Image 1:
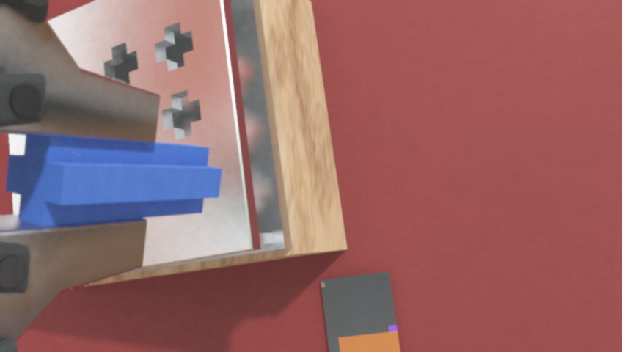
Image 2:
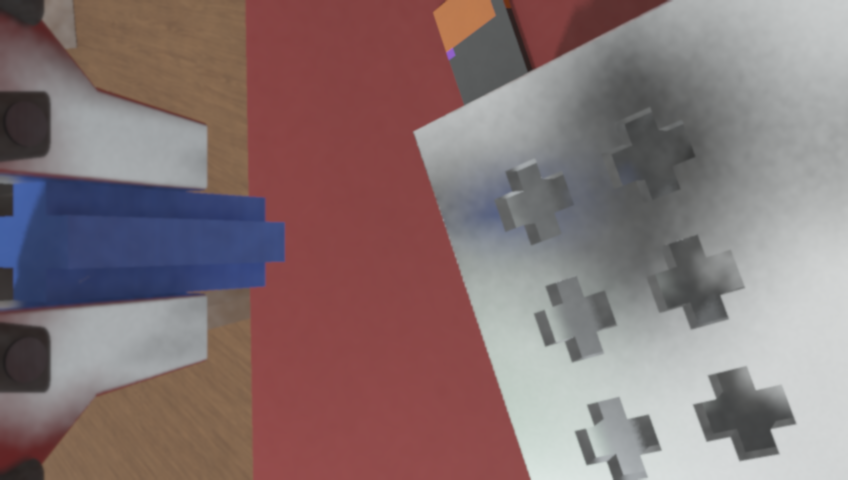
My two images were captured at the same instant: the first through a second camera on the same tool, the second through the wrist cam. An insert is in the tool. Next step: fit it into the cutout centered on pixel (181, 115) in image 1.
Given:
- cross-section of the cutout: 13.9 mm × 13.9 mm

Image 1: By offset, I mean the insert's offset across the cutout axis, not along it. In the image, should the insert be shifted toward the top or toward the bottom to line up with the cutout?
Toward the top
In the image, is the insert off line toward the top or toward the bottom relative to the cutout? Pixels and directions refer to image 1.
Toward the bottom
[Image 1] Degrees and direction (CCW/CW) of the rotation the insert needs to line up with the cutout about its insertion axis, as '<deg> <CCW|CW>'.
19.0 CCW
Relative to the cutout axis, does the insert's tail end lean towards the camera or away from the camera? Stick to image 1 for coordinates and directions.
away
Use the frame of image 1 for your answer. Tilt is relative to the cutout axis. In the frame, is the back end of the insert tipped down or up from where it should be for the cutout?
down
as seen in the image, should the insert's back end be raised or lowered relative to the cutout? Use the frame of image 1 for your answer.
it should be raised.
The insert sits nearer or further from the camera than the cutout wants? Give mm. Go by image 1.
Nearer, 38 mm.
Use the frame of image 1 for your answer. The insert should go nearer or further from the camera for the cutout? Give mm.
Further, 38 mm.
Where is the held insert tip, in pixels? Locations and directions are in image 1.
(194, 178)
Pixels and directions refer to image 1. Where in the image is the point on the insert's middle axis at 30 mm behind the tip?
(73, 178)
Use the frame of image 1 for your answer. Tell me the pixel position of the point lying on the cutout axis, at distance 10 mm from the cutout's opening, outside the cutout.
(158, 109)
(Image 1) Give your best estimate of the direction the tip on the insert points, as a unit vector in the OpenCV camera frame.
[0.50, 0.00, 0.87]
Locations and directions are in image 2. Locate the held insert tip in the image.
(250, 242)
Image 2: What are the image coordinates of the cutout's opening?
(574, 319)
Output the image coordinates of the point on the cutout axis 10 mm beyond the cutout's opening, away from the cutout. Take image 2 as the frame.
(550, 329)
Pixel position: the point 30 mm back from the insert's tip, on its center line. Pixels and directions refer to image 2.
(83, 242)
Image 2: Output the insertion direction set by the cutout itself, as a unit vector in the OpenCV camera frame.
[0.54, -0.08, 0.84]
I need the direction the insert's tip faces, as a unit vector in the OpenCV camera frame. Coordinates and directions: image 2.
[0.50, 0.00, 0.87]
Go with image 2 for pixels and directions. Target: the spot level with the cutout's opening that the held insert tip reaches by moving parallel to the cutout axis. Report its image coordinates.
(389, 225)
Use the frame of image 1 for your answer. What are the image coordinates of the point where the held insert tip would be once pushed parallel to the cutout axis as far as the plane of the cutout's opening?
(282, 188)
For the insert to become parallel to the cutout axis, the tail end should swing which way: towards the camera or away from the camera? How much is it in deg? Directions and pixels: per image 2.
away, 3.9°
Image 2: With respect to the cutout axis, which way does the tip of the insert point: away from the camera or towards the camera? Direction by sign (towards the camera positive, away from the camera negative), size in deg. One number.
-3.9
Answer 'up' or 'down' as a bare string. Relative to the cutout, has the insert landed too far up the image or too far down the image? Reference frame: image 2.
up
